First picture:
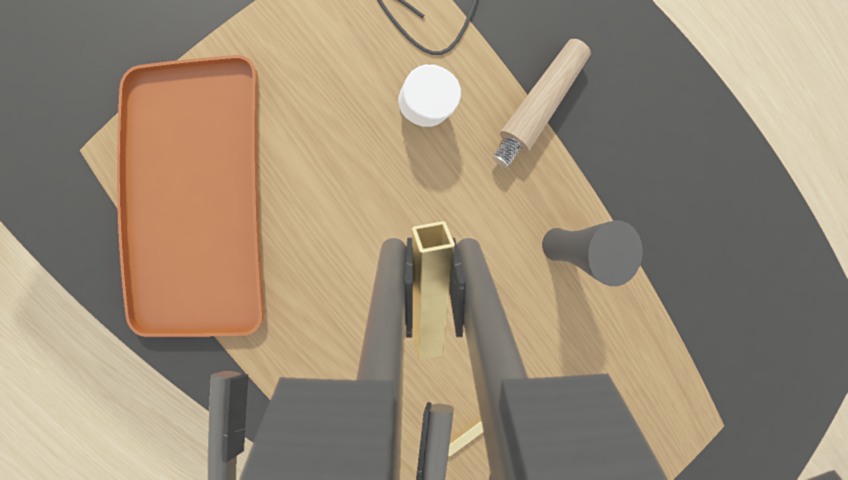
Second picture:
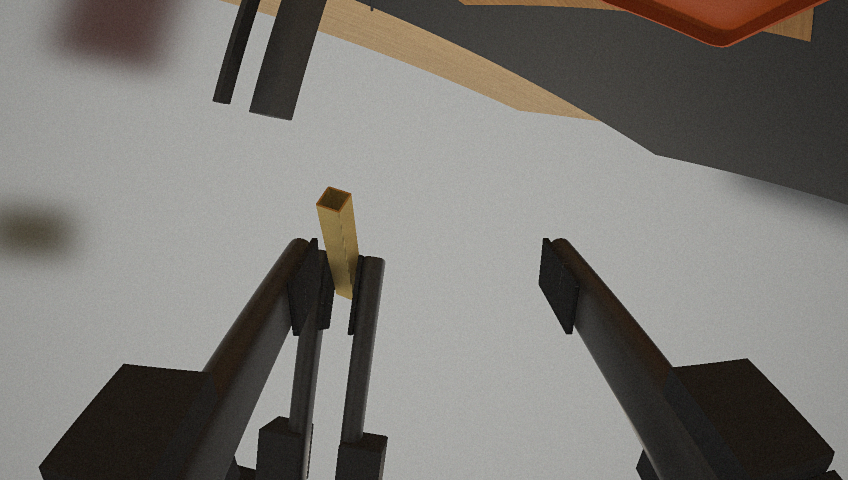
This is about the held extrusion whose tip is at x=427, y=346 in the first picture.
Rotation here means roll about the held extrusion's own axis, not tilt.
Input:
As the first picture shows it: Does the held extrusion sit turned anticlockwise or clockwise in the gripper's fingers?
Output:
anticlockwise
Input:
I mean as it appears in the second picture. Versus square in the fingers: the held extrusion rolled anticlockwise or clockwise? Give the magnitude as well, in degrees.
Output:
14° clockwise
